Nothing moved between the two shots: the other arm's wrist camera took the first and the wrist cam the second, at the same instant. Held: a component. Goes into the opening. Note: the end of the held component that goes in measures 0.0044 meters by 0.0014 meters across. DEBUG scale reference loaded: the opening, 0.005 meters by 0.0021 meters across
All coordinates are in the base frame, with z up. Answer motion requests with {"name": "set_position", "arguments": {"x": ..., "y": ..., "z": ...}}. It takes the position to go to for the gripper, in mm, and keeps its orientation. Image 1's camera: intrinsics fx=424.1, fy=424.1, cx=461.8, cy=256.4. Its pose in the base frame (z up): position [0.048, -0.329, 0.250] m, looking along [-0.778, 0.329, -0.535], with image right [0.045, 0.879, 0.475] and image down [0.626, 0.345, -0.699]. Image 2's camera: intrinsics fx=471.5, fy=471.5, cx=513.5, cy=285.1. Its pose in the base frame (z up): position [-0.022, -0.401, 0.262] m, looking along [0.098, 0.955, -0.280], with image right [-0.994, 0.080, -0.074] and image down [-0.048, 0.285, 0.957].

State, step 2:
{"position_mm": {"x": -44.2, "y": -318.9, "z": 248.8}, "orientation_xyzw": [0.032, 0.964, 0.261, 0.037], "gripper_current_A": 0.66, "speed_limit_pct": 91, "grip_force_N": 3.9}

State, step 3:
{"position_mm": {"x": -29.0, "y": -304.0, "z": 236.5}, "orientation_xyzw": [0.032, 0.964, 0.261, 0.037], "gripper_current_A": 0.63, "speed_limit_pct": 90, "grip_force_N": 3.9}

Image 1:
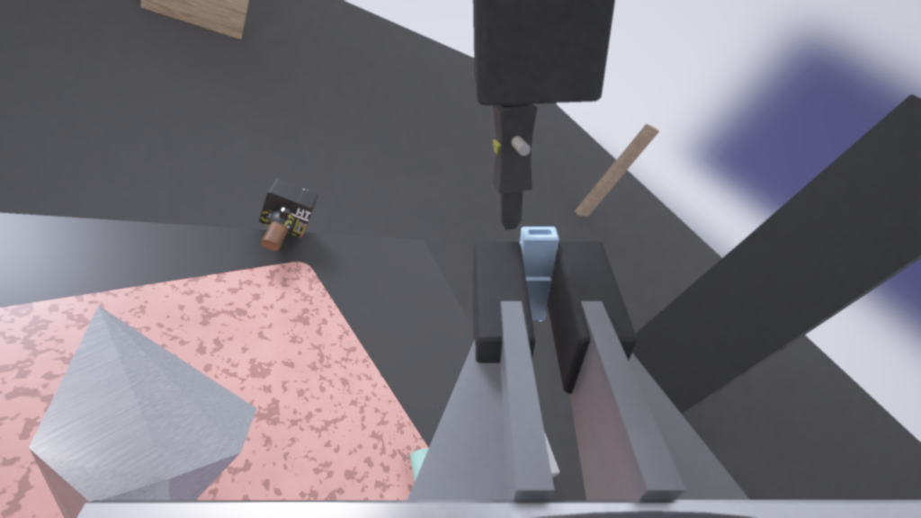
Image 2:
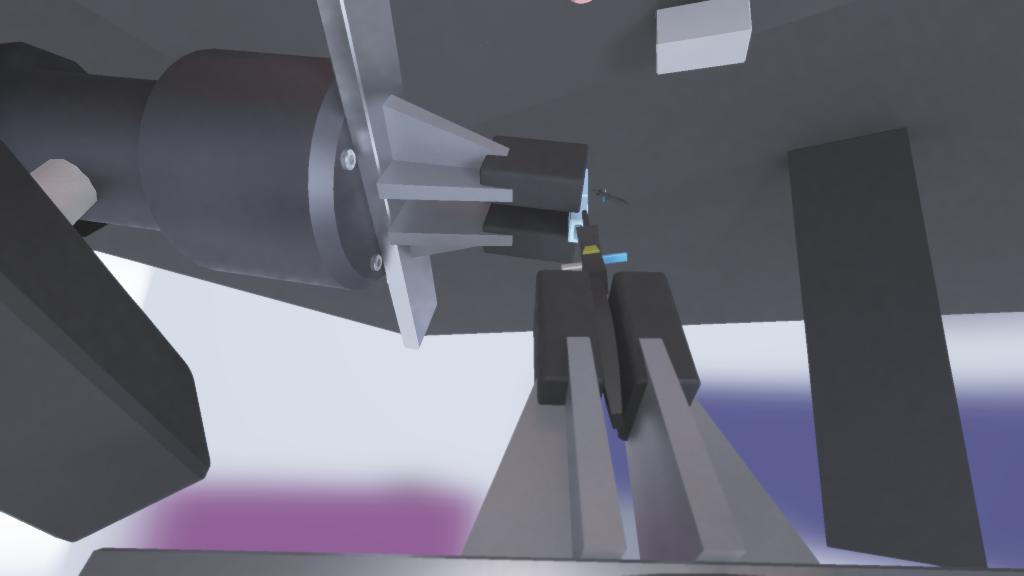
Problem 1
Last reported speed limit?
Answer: 90%
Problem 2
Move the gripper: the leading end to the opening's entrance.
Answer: {"name": "set_position", "arguments": {"x": -27.7, "y": -298.5, "z": 239.2}}
